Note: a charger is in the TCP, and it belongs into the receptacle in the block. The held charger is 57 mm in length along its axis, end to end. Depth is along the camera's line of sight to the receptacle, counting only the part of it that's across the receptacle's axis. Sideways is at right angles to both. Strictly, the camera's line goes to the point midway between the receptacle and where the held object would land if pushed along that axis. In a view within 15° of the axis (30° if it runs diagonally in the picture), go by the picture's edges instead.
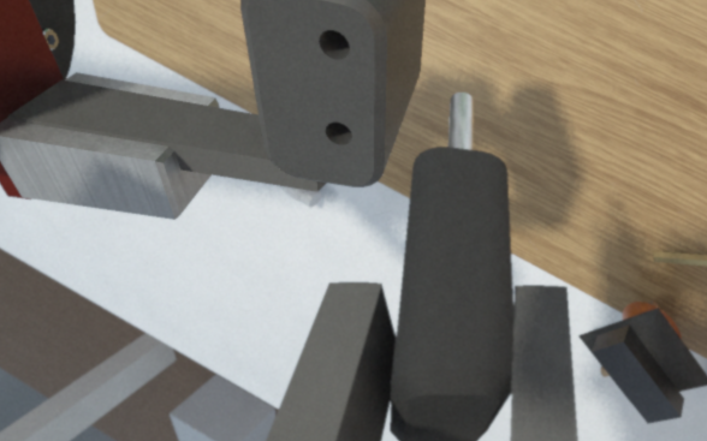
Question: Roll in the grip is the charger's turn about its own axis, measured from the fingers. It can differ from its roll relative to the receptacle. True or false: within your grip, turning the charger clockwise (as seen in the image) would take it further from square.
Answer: True

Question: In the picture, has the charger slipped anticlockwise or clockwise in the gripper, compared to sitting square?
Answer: clockwise

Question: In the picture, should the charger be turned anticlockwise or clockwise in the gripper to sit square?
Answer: anticlockwise

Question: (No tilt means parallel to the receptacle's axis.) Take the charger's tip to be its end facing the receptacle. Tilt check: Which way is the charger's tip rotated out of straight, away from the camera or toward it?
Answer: The tip is rotated 9° toward the camera.

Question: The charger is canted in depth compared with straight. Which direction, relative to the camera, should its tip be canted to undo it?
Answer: Away from the camera

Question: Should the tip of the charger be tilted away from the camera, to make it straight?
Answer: Yes

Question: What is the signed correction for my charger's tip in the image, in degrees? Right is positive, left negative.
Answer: 9°

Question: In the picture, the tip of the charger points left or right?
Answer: left

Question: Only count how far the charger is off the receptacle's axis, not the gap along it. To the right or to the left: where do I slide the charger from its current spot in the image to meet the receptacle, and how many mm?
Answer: To the left, 24.1 mm
